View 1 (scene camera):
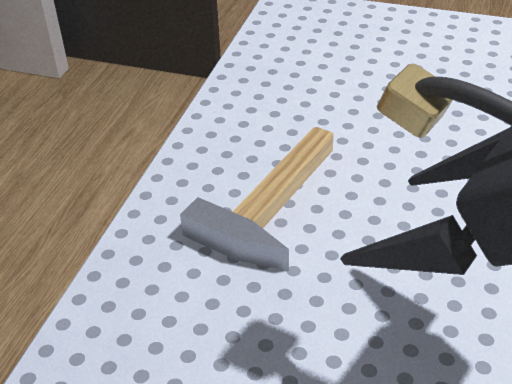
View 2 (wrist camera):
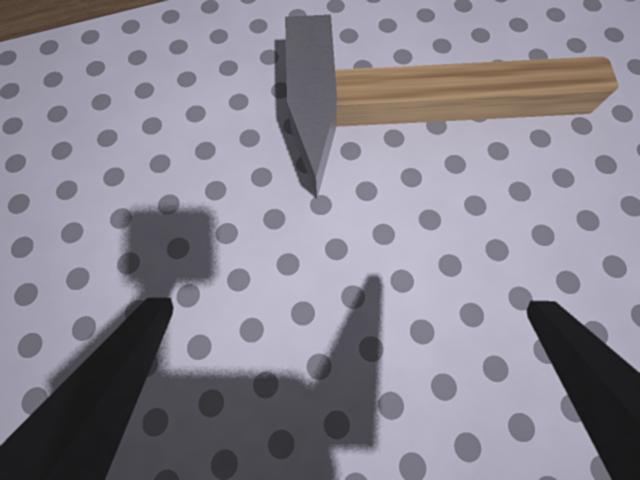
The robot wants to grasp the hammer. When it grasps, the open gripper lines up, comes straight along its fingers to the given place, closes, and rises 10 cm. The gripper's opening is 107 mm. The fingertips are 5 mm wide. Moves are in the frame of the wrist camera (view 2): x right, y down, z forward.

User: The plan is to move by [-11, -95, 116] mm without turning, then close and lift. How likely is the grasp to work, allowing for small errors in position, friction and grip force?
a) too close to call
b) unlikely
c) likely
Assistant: a

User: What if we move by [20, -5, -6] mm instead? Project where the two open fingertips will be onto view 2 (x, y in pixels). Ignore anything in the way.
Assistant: [233, 289] and [611, 292]
